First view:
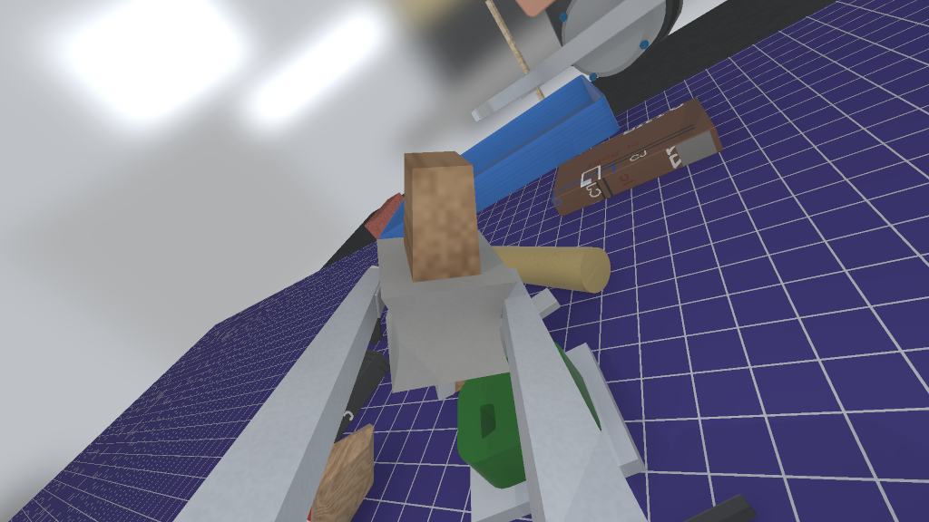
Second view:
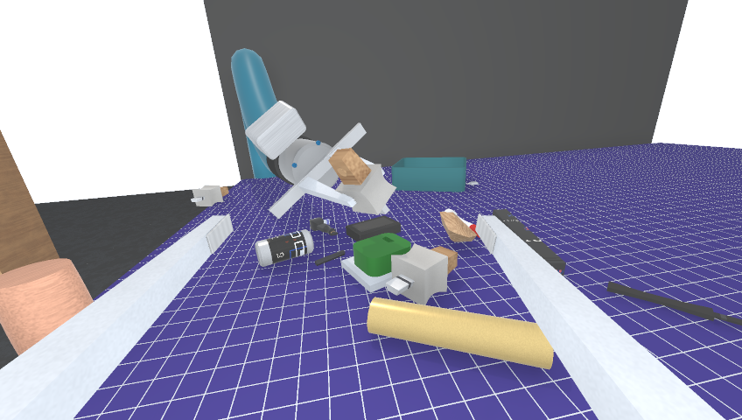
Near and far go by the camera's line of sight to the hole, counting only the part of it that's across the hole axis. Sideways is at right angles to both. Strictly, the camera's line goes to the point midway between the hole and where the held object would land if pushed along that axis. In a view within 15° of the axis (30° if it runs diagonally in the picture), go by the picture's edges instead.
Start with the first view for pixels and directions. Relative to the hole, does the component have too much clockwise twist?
No.

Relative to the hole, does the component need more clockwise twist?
Yes.

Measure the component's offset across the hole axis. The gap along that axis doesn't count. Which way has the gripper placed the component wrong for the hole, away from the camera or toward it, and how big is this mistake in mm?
Toward the camera, 4 mm.

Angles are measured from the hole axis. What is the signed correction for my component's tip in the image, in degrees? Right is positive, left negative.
30°

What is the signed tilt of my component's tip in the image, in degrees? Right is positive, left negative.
-30°
